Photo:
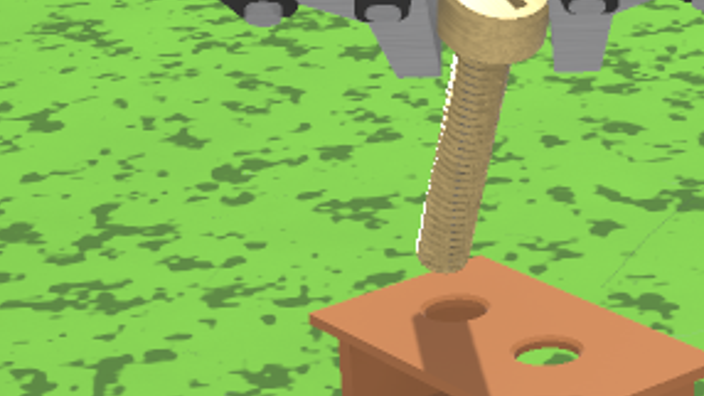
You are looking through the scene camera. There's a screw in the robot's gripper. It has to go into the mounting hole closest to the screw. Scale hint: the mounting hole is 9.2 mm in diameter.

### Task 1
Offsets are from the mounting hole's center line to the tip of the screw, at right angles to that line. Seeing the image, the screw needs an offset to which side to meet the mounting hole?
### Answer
The right

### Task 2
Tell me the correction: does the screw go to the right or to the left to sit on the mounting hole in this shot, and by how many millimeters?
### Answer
To the right, 1 millimeter

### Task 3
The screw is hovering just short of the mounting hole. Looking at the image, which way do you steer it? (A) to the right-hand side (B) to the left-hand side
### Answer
A

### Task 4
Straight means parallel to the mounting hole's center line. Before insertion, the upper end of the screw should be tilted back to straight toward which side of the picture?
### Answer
Left

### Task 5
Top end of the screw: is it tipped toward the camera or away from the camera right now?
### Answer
toward
